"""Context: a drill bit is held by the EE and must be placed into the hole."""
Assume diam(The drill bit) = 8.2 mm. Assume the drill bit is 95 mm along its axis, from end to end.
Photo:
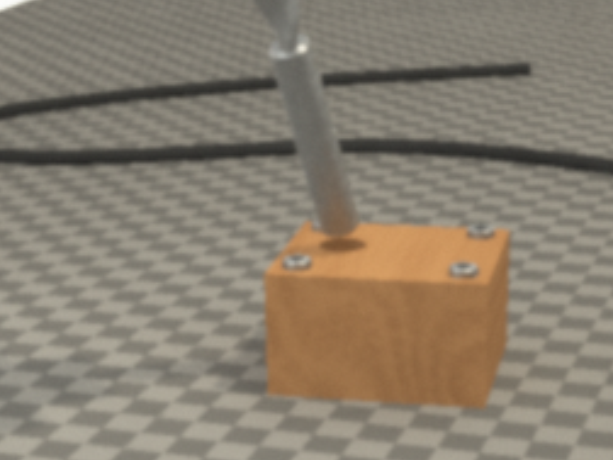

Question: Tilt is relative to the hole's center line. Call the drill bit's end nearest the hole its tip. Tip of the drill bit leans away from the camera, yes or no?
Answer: Yes
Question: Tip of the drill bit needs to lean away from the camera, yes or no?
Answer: No
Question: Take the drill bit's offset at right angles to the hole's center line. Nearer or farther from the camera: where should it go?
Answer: farther
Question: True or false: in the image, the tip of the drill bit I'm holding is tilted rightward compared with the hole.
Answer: True
